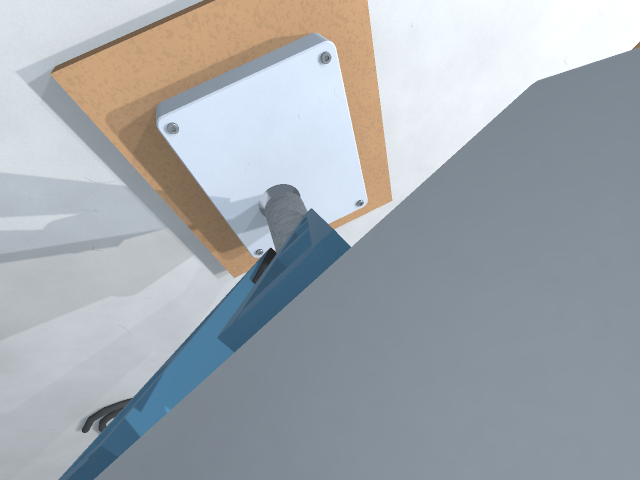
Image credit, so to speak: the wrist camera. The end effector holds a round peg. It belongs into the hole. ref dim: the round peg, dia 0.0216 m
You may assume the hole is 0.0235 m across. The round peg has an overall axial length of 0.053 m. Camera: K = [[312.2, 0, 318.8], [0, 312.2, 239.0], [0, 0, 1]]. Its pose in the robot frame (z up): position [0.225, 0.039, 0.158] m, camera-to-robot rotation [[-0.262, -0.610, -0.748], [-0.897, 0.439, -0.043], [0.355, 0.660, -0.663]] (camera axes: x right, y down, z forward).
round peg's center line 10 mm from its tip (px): [287, 218]
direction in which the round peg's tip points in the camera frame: [-0.30, -0.63, 0.72]
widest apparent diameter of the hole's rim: 43 px
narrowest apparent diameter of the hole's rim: 34 px

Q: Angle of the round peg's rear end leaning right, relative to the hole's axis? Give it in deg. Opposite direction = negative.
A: -2
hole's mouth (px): [280, 202]

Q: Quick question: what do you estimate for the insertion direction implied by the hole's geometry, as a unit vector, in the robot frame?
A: [0.00, 0.00, -1.00]
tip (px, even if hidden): [283, 207]

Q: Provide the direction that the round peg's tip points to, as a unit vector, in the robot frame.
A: [-0.08, -0.04, -1.00]

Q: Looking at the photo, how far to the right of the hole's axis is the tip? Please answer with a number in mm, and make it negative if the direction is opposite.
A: 0.7

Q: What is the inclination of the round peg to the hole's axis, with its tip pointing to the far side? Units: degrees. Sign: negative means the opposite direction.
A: 5

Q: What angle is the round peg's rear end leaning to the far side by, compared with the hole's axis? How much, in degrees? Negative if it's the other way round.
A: -5
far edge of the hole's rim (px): [287, 217]

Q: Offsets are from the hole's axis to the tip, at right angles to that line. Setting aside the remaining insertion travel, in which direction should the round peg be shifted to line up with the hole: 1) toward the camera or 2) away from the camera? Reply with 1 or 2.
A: 1
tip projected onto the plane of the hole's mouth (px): [282, 205]
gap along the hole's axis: 1.9 mm

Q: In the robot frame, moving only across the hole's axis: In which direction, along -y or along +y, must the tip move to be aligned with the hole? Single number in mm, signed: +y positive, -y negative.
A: 0.6
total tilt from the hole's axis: 5°
